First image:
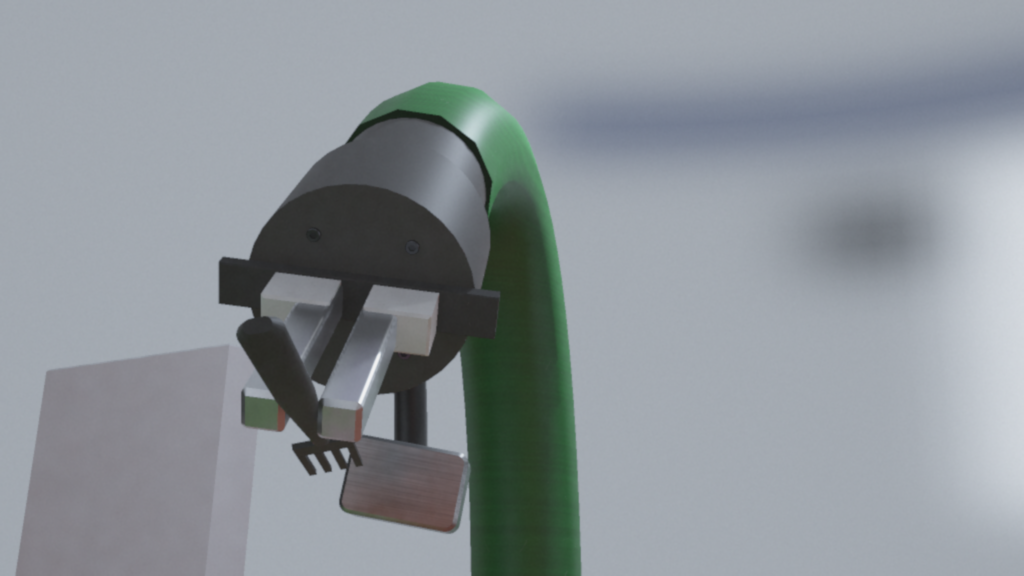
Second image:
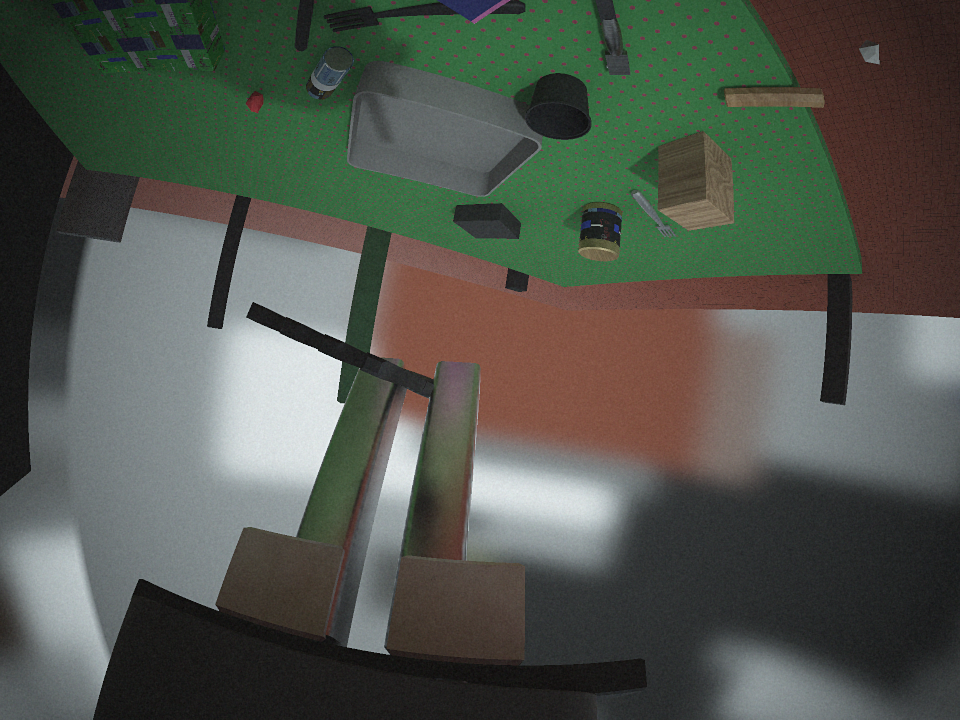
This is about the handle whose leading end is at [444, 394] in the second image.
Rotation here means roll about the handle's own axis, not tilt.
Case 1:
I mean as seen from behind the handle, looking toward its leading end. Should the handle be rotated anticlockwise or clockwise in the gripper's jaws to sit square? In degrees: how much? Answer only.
19° anticlockwise
